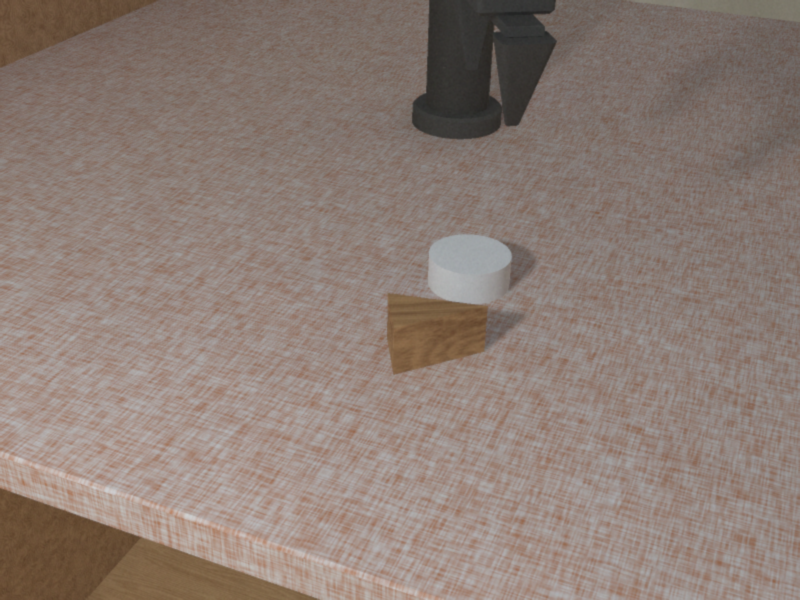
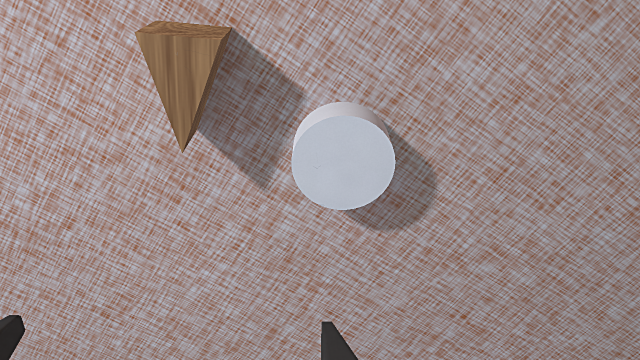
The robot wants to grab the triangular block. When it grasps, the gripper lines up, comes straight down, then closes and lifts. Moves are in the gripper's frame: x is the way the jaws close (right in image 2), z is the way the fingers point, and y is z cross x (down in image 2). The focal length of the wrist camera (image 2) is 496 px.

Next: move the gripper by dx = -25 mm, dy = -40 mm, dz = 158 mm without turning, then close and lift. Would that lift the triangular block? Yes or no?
Yes

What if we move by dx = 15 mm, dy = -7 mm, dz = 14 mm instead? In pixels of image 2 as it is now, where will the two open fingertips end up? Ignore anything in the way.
(86, 279) and (367, 285)

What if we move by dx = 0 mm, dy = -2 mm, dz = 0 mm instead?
(20, 317) and (321, 323)

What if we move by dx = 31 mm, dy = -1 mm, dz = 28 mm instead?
(150, 267) and (407, 272)

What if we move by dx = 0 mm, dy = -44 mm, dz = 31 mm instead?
(40, 155) and (324, 161)

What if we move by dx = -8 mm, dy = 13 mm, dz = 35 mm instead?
(59, 282) and (299, 287)
